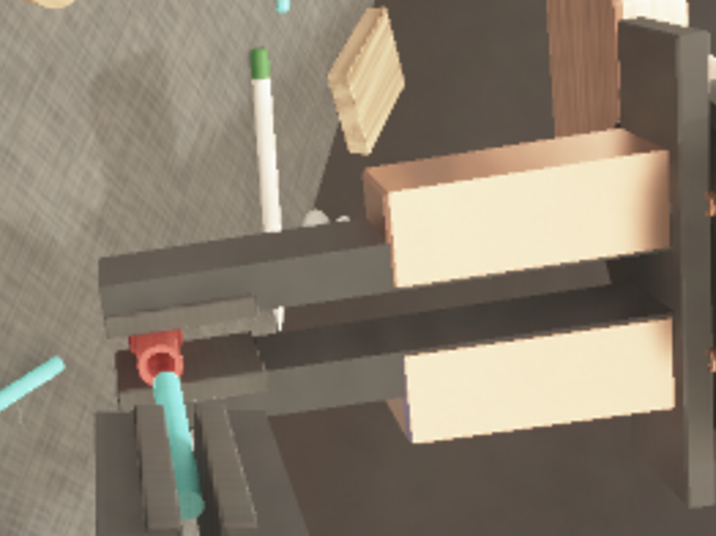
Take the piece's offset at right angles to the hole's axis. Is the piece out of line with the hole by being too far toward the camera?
Yes

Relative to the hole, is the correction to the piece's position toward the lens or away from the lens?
Away from the lens

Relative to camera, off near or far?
Near
